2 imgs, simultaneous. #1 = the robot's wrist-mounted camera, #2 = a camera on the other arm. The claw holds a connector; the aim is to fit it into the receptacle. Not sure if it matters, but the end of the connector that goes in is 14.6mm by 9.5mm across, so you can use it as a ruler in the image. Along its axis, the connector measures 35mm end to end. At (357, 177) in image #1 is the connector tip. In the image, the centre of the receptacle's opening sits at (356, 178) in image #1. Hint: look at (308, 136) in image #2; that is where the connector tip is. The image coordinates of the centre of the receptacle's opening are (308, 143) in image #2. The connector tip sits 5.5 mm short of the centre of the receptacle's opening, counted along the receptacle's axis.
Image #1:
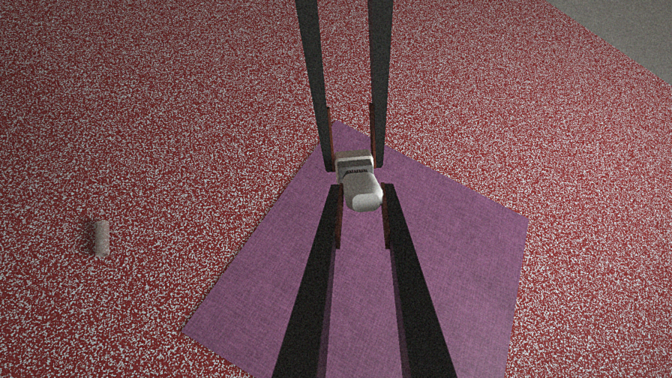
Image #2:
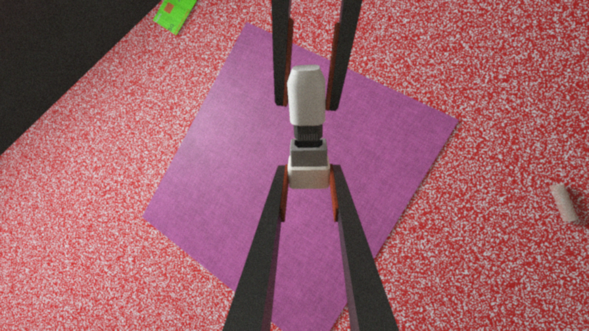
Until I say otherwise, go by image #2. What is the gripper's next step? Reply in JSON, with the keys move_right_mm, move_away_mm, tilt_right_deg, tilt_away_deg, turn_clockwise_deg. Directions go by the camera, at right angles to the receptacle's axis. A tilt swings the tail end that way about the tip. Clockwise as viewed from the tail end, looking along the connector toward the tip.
{"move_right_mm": 0.0, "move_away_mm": 2.8, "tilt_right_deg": 1, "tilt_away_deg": 6, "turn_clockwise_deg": -1}
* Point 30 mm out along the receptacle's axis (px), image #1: (362, 204)
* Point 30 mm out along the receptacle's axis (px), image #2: (307, 86)
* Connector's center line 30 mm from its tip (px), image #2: (306, 78)
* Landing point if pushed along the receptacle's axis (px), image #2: (308, 146)
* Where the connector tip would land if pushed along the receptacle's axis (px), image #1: (356, 173)
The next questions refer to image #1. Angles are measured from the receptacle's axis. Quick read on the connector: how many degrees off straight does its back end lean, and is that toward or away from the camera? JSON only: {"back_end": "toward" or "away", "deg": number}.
{"back_end": "toward", "deg": 5.5}
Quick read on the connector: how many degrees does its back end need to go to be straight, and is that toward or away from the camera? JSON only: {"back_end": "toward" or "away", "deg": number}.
{"back_end": "away", "deg": 5.5}
